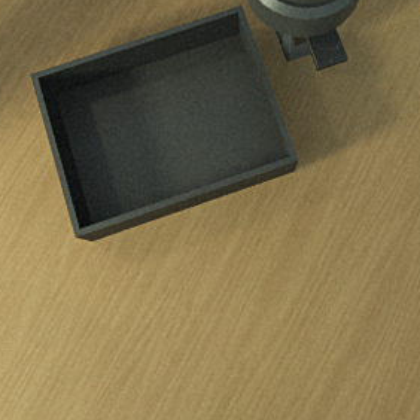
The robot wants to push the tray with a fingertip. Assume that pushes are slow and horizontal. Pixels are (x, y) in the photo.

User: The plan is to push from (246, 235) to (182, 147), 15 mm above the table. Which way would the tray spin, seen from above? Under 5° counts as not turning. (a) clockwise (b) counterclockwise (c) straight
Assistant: c

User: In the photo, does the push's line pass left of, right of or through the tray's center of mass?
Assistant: Through it

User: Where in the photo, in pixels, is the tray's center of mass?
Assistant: (167, 126)
